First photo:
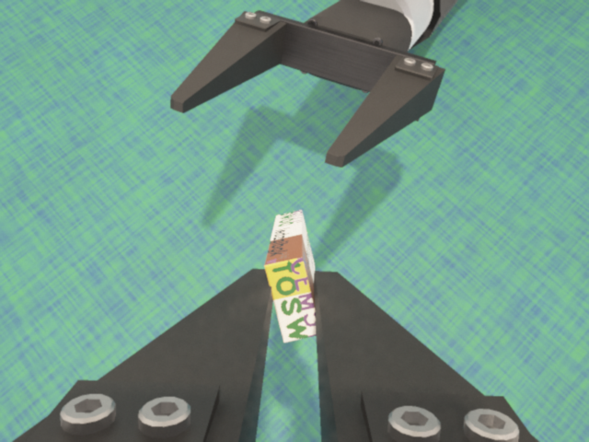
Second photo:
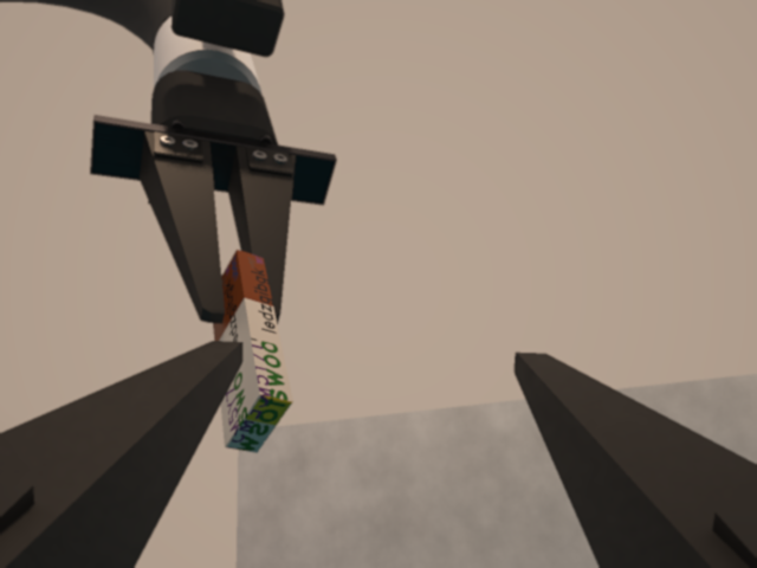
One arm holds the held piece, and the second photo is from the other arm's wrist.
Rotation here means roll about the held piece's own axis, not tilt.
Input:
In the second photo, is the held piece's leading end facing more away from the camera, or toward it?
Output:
toward

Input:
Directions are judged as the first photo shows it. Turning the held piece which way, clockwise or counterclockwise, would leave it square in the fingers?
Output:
clockwise
